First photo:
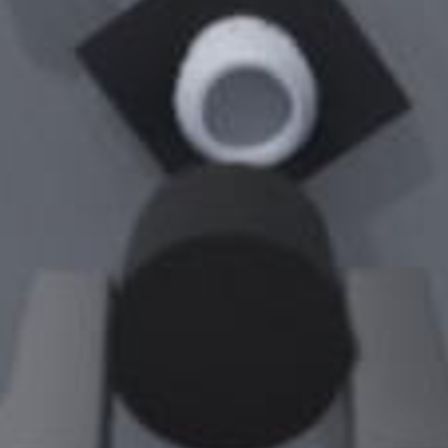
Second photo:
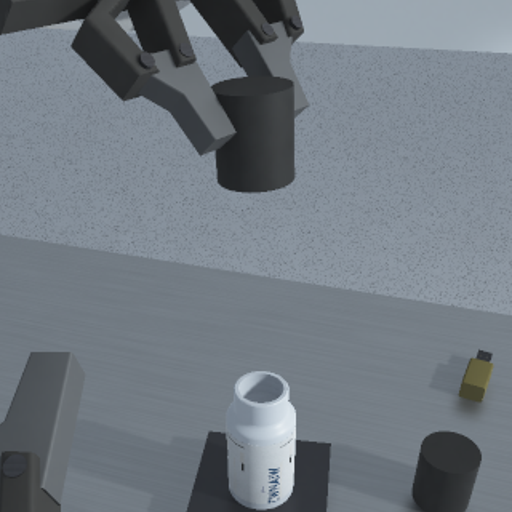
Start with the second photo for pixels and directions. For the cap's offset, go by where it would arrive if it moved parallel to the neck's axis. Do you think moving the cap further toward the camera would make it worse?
No
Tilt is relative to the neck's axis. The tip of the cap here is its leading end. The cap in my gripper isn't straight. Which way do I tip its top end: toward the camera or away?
Toward the camera.
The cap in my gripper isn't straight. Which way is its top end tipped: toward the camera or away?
Away from the camera.
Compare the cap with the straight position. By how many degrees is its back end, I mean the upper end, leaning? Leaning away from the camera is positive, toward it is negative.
+3°
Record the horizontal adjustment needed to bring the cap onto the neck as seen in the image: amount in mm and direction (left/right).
1.9 mm right
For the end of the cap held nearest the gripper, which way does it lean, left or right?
left
